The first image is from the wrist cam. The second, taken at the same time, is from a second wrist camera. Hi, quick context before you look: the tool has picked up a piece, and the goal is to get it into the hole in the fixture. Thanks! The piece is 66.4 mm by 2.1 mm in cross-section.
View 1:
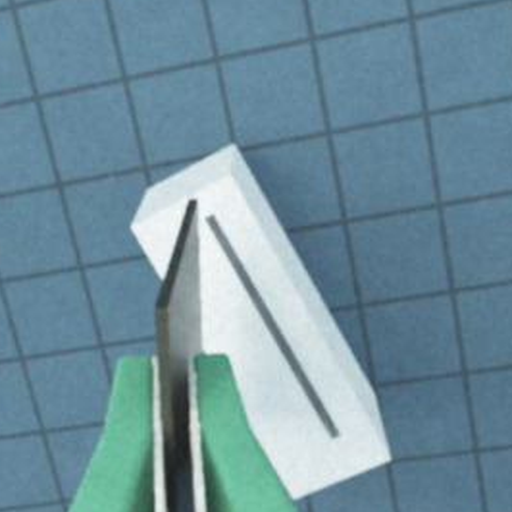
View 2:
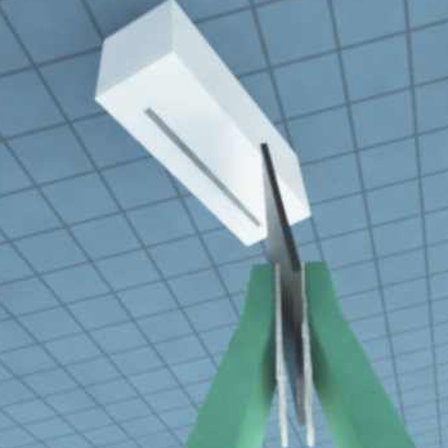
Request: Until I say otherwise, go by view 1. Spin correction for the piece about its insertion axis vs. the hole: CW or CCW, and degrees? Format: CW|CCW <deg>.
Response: CCW 28
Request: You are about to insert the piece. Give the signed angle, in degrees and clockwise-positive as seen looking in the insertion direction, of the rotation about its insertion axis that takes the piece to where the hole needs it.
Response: -28°
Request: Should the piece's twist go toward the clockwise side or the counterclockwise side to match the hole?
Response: counterclockwise
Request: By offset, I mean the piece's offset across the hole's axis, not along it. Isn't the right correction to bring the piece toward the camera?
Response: No
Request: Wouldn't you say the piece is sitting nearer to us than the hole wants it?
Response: Yes
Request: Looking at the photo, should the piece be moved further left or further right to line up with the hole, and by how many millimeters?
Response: Further right, 18 mm
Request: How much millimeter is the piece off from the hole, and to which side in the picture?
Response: 18 mm to the left
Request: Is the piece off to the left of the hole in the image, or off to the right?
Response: It's off to the left.
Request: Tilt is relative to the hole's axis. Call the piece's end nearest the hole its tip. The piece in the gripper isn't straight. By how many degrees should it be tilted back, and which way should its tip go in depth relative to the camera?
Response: 5°, tip away from the camera
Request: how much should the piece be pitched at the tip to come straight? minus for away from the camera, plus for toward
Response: -5°
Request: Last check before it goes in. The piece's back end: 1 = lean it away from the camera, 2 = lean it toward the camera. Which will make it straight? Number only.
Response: 2
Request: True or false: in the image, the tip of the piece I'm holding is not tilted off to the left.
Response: True
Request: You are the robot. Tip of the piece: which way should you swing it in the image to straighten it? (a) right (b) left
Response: b
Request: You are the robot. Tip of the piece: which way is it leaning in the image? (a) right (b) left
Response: a
